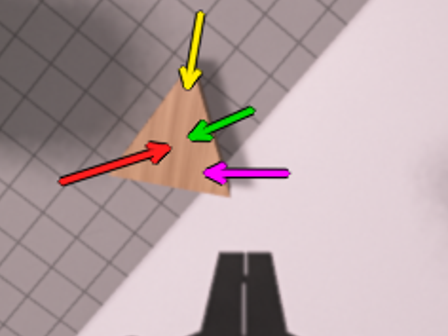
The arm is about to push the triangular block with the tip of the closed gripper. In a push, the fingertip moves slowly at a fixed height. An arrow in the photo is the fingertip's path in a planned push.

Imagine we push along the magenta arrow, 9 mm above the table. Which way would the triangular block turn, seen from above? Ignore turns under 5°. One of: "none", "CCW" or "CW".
CW

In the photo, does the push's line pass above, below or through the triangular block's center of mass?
Below it

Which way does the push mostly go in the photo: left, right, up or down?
left

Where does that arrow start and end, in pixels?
From (286, 173) to (207, 172)
